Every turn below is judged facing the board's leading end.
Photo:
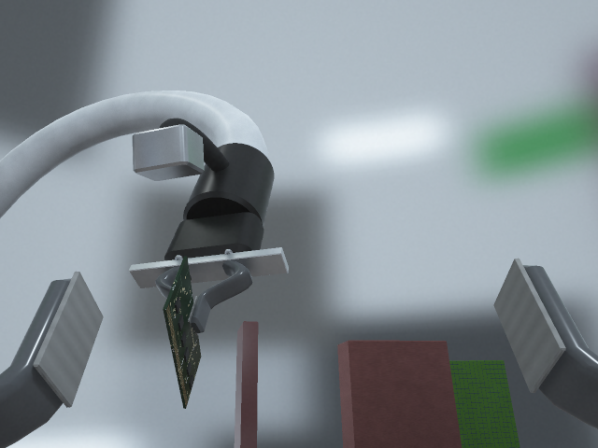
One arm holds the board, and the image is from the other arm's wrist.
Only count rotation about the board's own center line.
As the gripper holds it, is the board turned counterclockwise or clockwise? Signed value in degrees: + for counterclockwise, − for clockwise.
-16.1
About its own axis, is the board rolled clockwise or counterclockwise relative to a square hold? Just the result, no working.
Clockwise
